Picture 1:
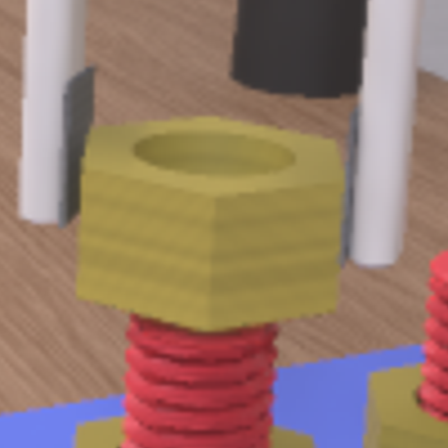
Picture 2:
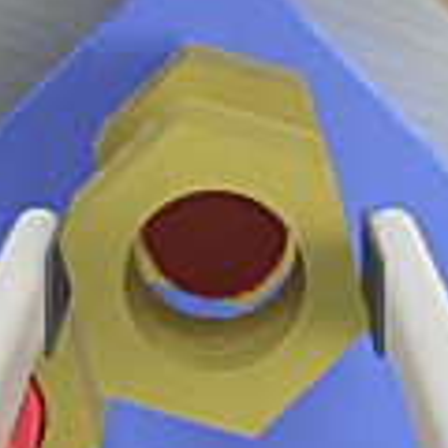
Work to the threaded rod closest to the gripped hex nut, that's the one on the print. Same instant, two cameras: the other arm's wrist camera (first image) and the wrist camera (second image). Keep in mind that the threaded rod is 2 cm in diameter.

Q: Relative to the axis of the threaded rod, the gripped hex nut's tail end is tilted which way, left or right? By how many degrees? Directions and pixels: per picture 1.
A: 0°

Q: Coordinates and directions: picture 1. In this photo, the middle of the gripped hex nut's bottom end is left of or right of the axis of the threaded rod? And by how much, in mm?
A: 0.0 mm
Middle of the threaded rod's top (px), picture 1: (204, 311)
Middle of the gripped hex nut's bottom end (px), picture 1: (205, 281)
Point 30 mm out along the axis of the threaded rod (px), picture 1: (217, 83)
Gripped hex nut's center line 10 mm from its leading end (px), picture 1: (210, 206)
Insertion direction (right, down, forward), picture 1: [-0.05, 0.97, 0.23]
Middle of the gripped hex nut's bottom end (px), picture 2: (215, 235)
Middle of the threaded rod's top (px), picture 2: (215, 226)
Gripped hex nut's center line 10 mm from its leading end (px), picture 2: (214, 261)
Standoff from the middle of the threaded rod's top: 4.0 mm
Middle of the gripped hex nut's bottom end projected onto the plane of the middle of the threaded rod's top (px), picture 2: (215, 226)
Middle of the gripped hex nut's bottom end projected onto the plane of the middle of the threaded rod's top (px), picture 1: (204, 311)
